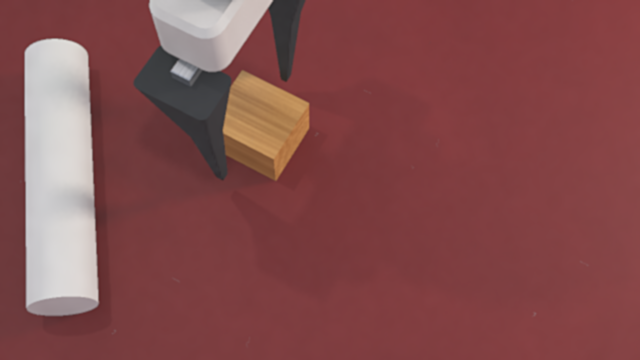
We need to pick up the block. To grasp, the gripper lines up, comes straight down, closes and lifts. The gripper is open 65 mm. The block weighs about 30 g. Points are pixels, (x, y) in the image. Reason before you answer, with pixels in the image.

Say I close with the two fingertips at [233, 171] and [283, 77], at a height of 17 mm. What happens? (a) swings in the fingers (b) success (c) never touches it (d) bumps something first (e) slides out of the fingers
Way in: clear.
The fingers overlap it by 13 mm from their tips.
Width at the pads: 38 mm
Once gripped, the pads press on it about 5° from head-on.
Weight: about 30 g
Center of mass: [259, 125], 1 mm horizontally from the middle of where it's gripped
The pads can hold that.
Answer: b
